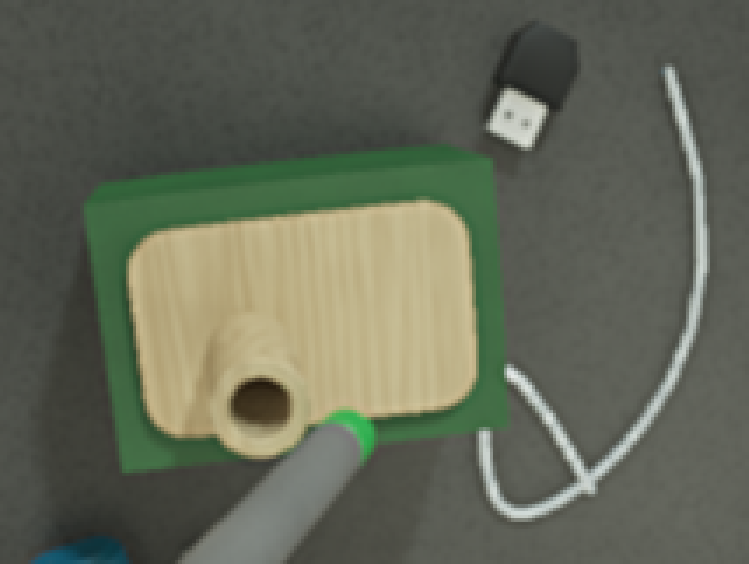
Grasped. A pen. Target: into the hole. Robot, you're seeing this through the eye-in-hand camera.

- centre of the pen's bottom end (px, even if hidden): (348, 434)
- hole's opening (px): (260, 409)
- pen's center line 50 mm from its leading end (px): (262, 531)
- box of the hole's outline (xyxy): [228, 378, 293, 440]
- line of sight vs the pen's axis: 22 degrees
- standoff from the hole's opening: 0.0017 m
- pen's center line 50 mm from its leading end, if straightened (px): (392, 542)
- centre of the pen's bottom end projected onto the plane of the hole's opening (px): (347, 431)
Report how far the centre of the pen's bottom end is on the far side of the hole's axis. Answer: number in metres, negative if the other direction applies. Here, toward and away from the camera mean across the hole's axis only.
0.0091
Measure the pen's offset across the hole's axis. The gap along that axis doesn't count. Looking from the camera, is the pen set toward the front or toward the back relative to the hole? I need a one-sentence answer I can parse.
It is set toward the back.
